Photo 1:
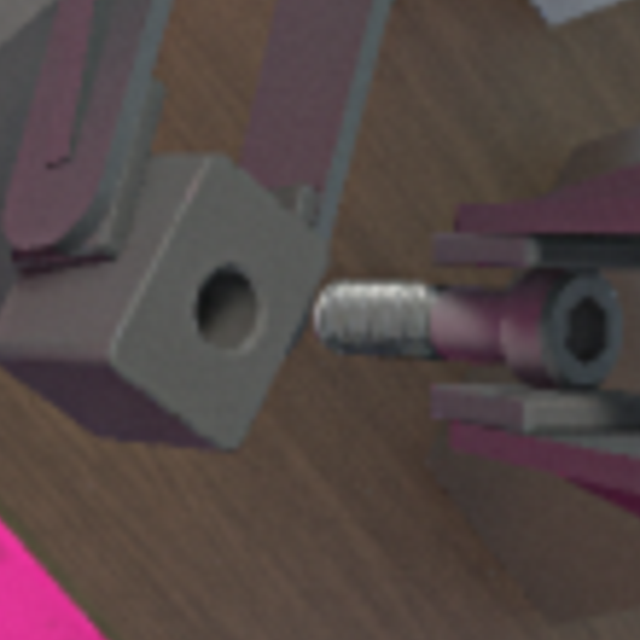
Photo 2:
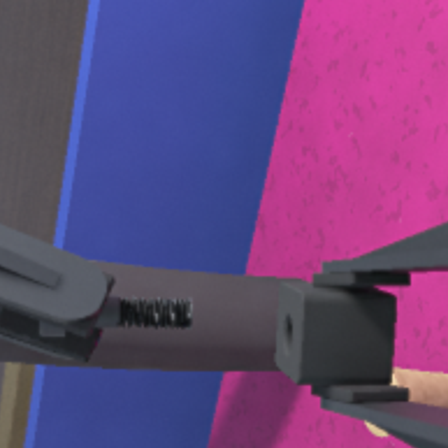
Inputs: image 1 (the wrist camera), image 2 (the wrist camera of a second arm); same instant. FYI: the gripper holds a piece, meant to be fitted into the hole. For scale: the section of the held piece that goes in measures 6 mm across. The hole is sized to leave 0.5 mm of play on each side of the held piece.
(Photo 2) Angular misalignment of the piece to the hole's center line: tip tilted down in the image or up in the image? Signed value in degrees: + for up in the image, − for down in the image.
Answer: 0.0
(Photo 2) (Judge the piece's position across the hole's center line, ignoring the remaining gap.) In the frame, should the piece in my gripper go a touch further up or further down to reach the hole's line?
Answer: down
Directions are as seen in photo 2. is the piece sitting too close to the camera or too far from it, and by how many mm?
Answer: too far from the camera, 1.5 mm
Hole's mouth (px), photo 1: (231, 310)
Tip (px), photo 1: (340, 317)
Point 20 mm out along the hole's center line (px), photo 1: (393, 318)
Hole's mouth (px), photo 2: (287, 335)
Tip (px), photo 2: (191, 314)
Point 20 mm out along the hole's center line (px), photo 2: (179, 333)
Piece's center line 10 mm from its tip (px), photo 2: (135, 312)
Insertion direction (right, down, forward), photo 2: [0.96, 0.03, 0.29]
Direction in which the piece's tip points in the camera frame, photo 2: [0.96, 0.03, 0.29]
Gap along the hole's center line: 17.8 mm
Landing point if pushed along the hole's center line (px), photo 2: (286, 316)
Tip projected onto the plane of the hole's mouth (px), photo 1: (196, 309)
